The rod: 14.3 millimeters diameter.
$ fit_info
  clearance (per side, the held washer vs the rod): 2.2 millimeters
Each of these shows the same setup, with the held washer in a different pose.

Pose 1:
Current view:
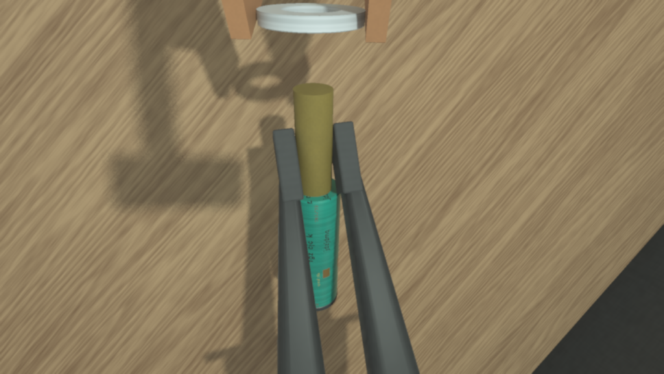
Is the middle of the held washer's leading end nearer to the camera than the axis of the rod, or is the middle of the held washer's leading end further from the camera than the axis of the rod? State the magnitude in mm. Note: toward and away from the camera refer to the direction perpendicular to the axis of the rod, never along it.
nearer, 1.7 mm
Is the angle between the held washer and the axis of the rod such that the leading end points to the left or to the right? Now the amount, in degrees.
0 deg
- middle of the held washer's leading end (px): (311, 24)
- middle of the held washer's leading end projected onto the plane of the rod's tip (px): (312, 90)
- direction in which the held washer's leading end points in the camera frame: [-0.02, 0.84, 0.54]

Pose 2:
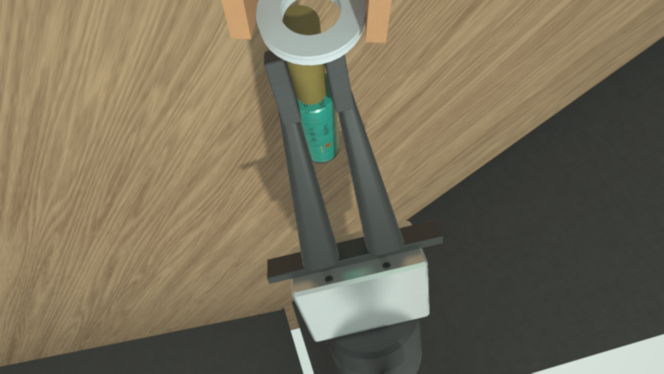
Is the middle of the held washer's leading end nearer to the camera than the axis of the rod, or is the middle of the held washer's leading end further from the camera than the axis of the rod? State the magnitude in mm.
nearer, 3.5 mm
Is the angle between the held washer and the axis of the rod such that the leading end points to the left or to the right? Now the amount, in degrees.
right, 1 deg
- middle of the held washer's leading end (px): (312, 19)
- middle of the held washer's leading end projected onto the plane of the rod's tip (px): (313, 29)
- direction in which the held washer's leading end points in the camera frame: [0.05, 0.28, 0.96]

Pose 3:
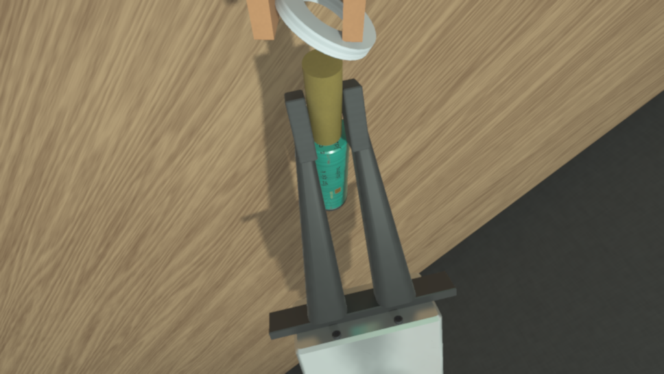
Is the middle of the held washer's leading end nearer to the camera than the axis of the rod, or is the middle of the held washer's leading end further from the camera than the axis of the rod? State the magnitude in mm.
further, 2.6 mm
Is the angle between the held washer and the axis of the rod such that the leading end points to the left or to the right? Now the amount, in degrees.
left, 30 deg
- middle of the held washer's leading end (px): (324, 21)
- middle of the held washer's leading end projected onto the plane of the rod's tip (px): (325, 57)
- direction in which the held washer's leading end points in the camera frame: [-0.47, 0.51, 0.72]

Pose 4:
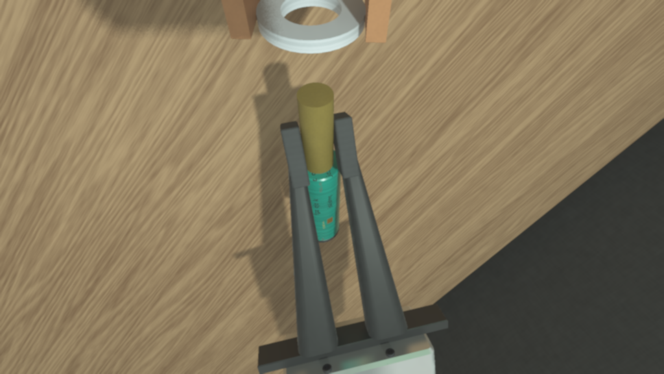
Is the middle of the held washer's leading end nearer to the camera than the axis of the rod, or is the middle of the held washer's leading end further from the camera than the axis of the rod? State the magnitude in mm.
0.0 mm
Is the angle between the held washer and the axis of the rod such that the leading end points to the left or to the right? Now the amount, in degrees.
0 deg
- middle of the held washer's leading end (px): (311, 21)
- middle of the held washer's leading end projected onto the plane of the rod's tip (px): (315, 94)
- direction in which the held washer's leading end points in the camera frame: [0.00, 0.57, 0.82]

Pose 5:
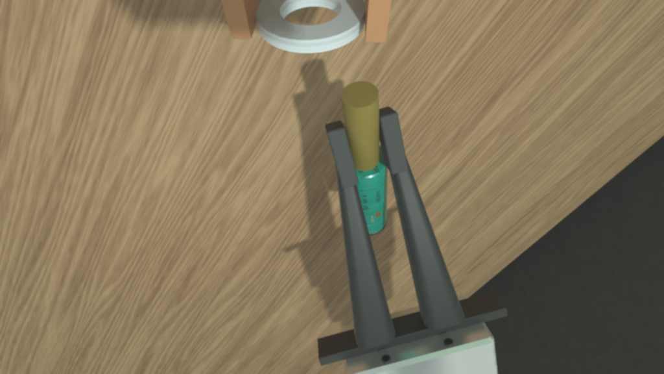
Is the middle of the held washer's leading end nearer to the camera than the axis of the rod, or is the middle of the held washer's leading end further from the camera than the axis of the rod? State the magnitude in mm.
further, 3.1 mm
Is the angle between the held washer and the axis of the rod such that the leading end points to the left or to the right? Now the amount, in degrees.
left, 5 deg
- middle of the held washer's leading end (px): (311, 22)
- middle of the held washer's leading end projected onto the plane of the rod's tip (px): (325, 93)
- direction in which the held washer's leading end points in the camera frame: [0.04, 0.57, 0.82]

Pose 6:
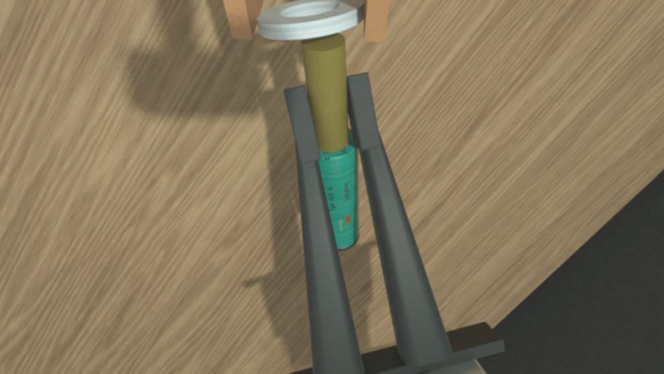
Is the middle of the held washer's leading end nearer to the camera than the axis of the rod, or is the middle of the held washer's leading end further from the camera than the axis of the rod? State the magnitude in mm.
further, 2.0 mm
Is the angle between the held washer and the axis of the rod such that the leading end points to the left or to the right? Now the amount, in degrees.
right, 3 deg
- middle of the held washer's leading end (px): (311, 23)
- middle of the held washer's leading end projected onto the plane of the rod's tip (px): (313, 38)
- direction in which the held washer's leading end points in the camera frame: [0.13, 0.78, 0.61]

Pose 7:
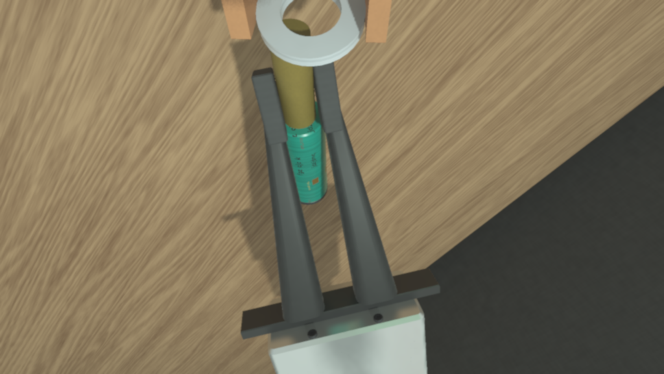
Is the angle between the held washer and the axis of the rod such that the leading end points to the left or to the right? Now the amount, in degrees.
right, 3 deg
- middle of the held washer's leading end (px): (311, 19)
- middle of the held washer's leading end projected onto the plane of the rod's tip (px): (312, 32)
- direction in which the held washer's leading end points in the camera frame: [0.03, 0.23, 0.97]

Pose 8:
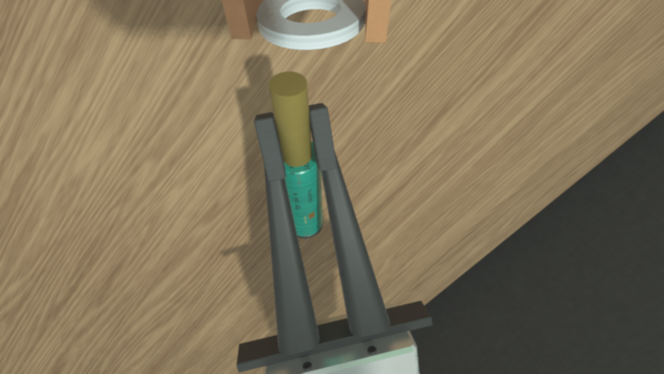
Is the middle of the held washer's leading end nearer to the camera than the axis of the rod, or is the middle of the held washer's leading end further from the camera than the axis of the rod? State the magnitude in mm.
nearer, 1.5 mm
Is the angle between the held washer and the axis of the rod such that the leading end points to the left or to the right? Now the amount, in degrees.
right, 2 deg
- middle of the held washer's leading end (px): (311, 22)
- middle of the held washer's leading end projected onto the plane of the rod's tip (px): (314, 84)
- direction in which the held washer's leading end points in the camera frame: [0.05, 0.63, 0.77]
